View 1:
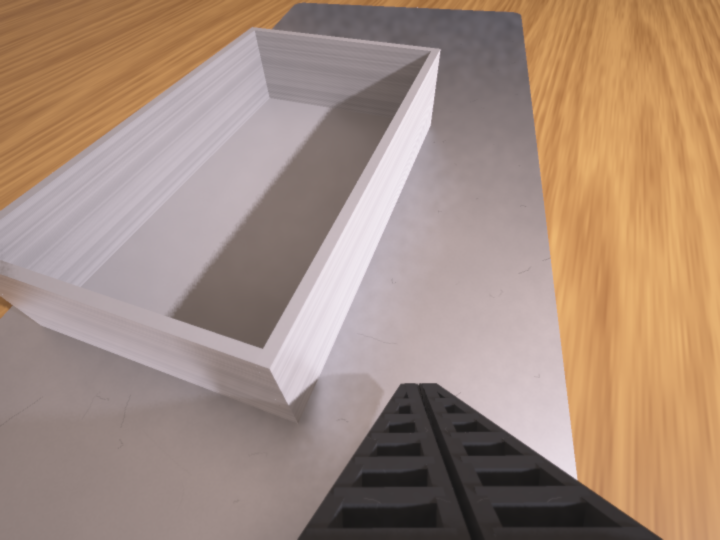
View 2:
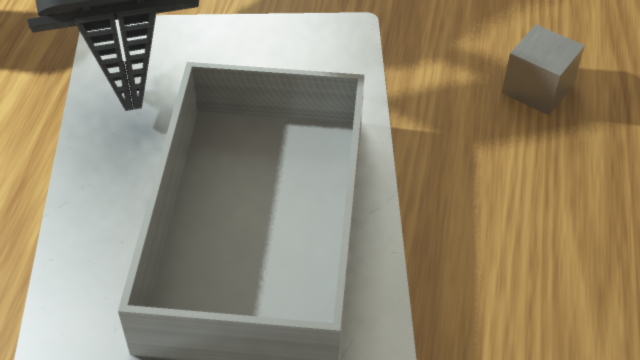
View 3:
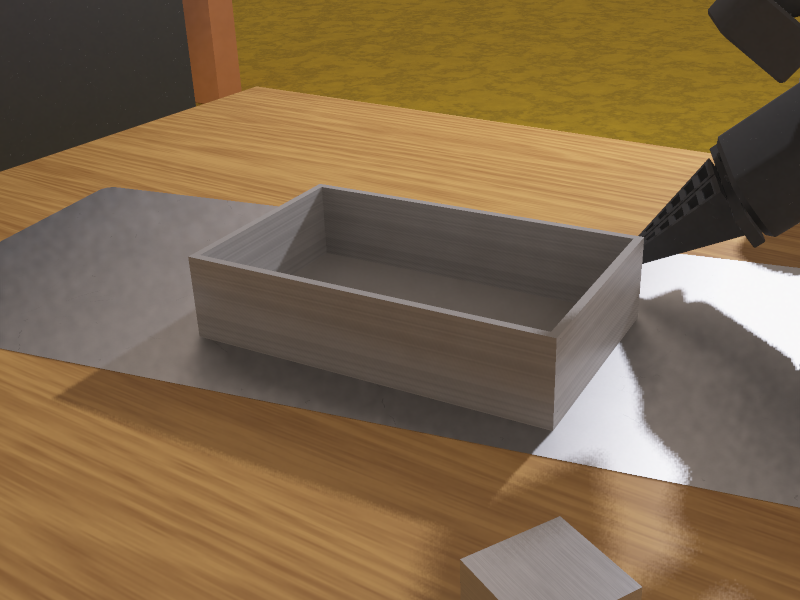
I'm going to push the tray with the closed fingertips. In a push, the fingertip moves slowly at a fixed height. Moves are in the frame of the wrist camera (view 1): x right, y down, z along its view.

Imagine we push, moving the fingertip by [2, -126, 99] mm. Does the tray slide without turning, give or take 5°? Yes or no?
No
